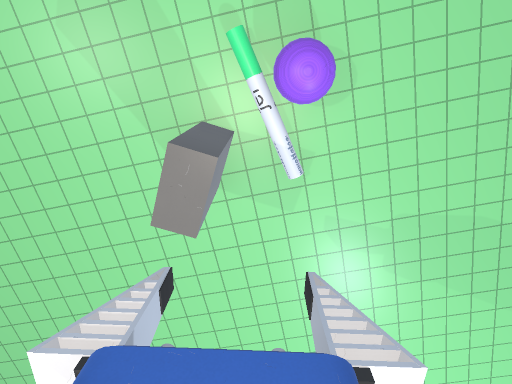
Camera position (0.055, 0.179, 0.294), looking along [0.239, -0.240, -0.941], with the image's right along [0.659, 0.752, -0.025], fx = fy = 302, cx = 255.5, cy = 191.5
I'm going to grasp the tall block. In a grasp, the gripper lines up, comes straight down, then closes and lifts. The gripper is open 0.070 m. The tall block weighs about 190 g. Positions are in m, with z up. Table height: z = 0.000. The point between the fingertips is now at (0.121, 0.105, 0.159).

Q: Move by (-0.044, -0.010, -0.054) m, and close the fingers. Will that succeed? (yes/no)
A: yes
